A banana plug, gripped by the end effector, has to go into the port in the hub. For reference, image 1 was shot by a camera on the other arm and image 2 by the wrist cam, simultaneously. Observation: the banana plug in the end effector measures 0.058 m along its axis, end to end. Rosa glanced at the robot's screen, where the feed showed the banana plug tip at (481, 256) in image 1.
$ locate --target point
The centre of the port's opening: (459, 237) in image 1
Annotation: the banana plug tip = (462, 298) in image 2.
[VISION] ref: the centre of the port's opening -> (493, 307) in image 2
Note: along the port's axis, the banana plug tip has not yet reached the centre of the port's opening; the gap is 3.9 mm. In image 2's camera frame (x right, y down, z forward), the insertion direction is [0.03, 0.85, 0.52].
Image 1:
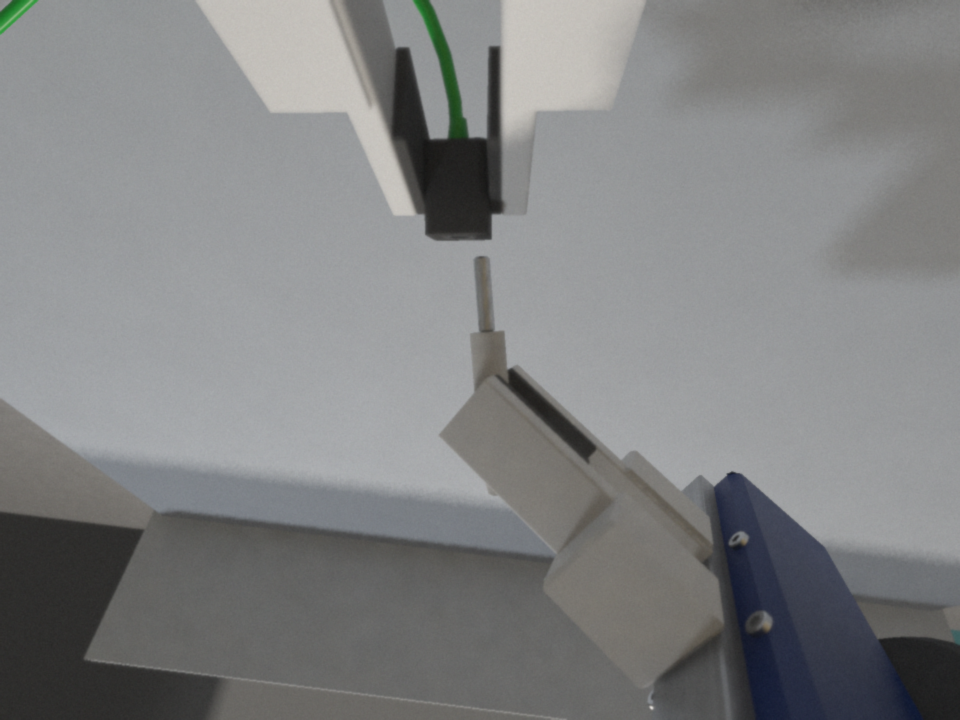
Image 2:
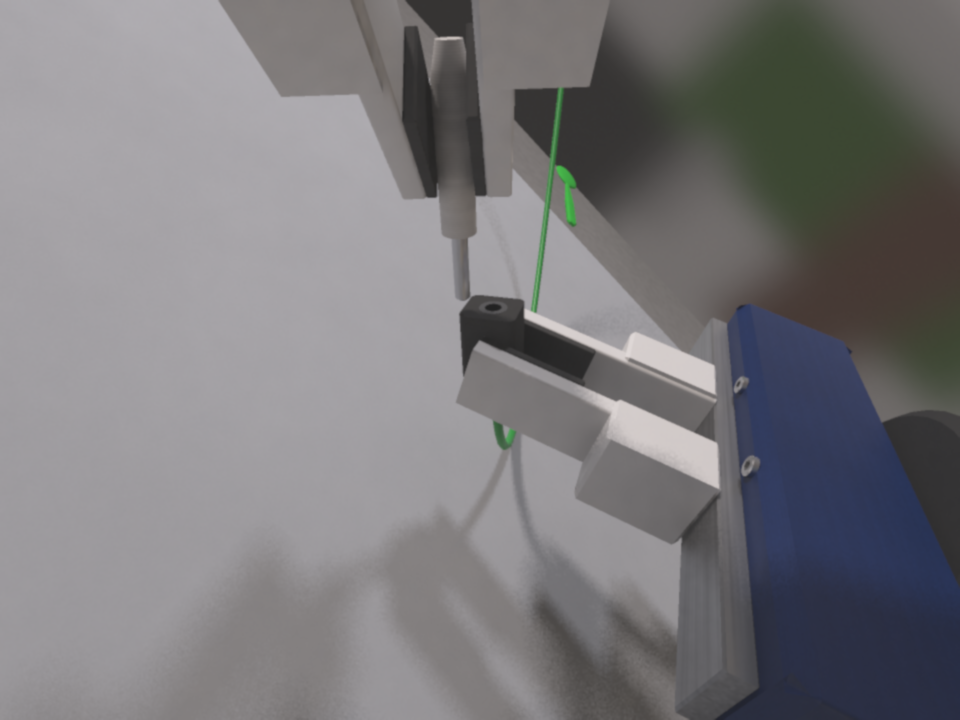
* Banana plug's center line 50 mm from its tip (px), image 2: (451, 82)
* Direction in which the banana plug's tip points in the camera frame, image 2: [0.03, 0.81, 0.58]
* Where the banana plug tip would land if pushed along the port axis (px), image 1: (481, 239)
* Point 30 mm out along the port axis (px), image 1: (461, 369)
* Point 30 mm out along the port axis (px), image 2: (490, 192)
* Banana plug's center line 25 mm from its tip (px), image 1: (489, 361)
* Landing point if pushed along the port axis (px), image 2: (463, 311)
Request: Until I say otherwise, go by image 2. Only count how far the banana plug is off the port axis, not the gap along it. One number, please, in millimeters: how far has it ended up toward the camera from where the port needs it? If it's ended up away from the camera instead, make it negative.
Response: +2 mm
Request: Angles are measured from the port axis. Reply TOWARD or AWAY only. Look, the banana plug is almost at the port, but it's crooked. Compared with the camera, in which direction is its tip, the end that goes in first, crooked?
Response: AWAY
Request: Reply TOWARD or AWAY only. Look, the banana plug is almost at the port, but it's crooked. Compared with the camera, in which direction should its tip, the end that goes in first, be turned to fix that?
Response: TOWARD
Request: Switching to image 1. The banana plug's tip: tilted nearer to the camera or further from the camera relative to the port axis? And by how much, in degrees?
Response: Further, 1.9 degrees
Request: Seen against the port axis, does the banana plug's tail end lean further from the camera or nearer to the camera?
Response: Nearer
